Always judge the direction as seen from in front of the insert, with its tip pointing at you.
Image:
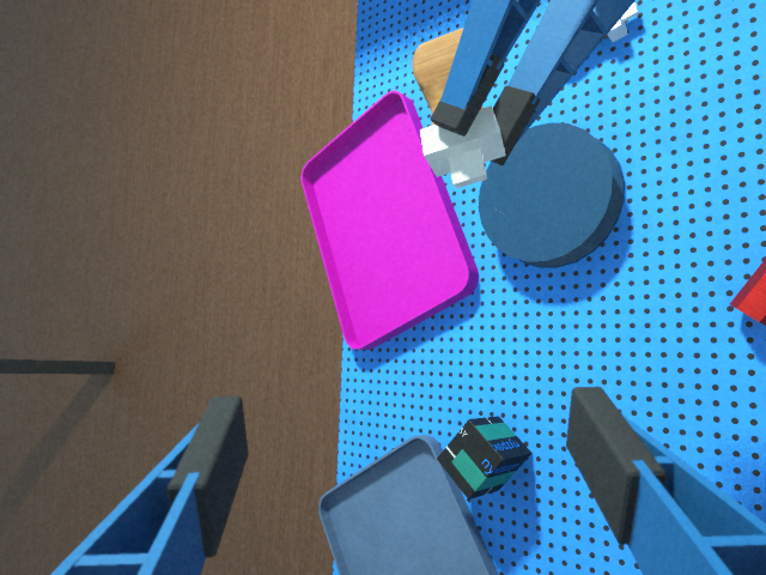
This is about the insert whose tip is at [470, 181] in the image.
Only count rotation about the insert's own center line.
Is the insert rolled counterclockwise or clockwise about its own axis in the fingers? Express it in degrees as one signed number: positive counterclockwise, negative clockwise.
-19
